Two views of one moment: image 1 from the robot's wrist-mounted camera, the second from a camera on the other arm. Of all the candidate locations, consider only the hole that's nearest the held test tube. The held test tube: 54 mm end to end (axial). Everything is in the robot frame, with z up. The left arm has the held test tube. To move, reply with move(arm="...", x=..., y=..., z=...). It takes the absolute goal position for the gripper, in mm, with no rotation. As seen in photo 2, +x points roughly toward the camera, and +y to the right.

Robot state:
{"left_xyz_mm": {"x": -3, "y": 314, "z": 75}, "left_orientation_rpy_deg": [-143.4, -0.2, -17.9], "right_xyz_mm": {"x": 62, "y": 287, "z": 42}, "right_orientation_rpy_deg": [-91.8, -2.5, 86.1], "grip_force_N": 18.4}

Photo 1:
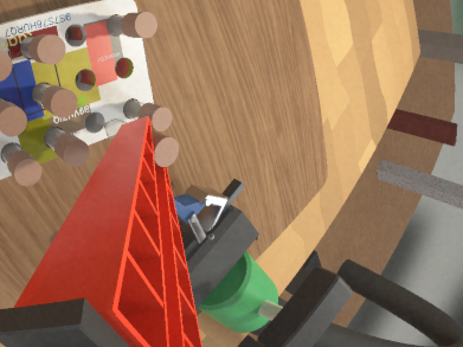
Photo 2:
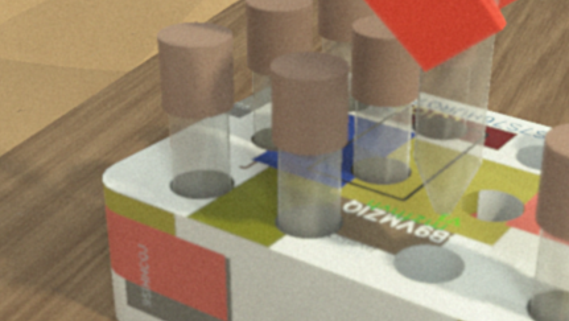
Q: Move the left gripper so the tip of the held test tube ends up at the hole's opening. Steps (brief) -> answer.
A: Now at {"x": -3, "y": 314, "z": 75}
Move by {"x": 0, "y": -2, "z": -11}
x: -3 + 0 = -3
y: 314 - 2 = 312
z: 75 - 11 = 64
Final answer: move(arm="left", x=-3, y=312, z=64)
